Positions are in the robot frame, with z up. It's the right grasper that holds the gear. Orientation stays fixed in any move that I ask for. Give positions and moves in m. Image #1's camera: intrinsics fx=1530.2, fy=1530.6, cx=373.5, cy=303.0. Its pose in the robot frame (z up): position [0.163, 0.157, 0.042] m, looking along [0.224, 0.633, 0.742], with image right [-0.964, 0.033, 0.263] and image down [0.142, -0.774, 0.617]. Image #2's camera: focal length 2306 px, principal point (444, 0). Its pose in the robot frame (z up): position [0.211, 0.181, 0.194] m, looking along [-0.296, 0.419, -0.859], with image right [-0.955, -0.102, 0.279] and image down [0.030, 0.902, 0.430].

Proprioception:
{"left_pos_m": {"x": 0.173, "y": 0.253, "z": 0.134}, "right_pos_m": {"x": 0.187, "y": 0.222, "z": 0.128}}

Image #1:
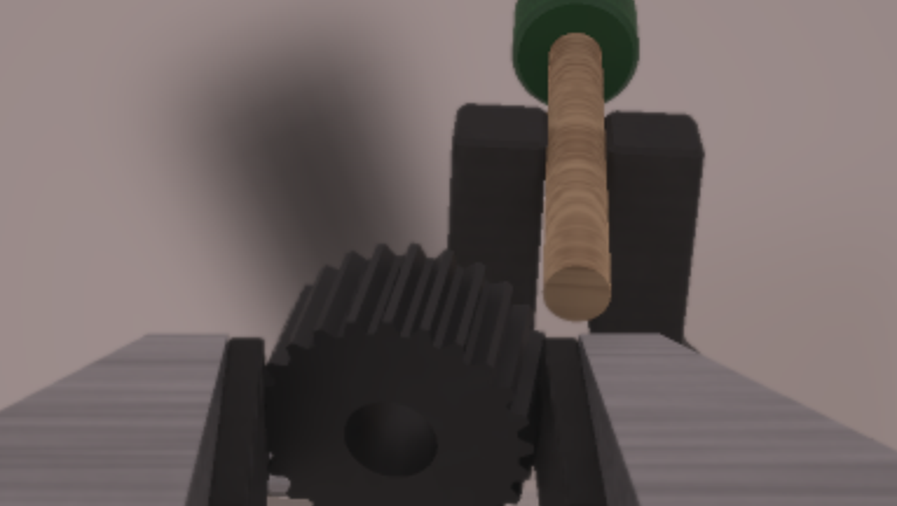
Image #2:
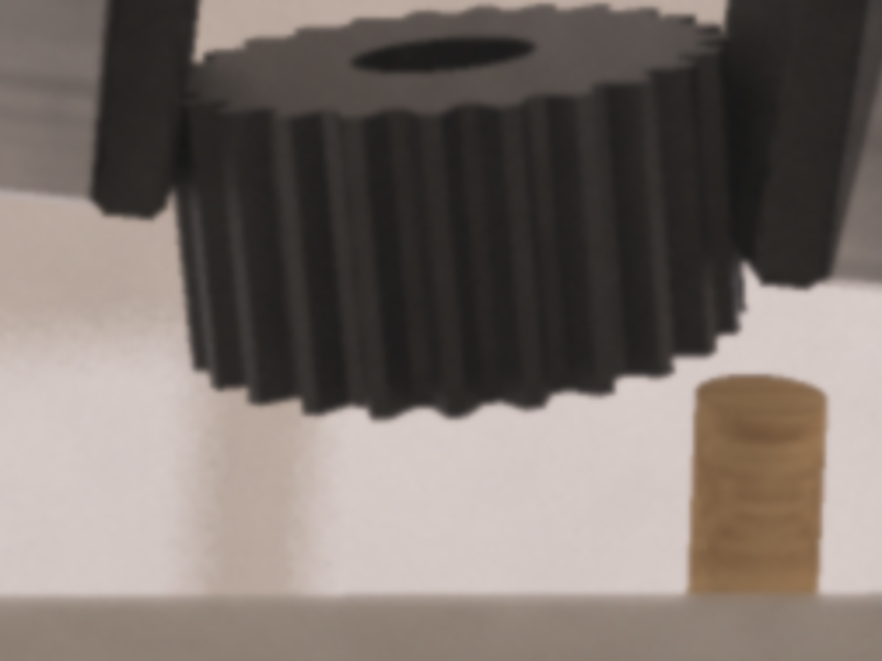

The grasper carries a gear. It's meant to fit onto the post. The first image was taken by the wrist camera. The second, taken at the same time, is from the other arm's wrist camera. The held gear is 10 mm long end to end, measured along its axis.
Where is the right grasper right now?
{"x": 0.187, "y": 0.222, "z": 0.128}
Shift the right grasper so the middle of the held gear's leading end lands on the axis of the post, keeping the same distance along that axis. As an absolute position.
{"x": 0.175, "y": 0.222, "z": 0.127}
